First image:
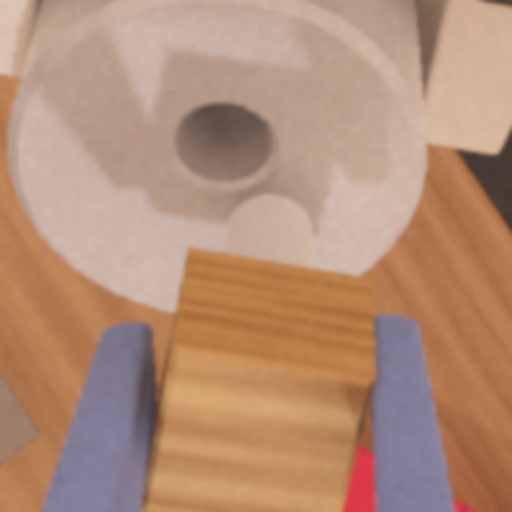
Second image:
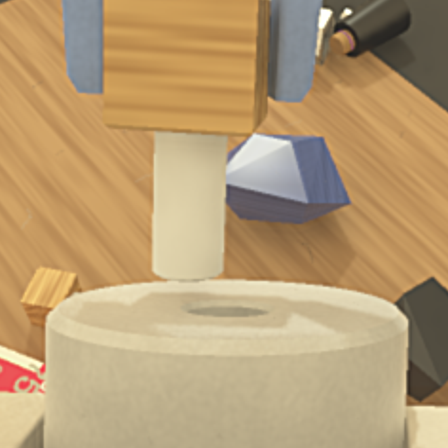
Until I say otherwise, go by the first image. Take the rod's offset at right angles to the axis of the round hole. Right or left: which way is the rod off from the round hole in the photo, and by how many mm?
Right, 5 mm

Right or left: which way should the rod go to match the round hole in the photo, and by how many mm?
Left, 5 mm

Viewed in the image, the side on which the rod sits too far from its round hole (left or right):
Right

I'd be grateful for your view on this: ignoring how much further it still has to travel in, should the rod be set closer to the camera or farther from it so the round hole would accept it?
closer

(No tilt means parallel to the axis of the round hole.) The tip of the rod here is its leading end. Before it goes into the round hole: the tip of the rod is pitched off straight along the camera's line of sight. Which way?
Away from the lens
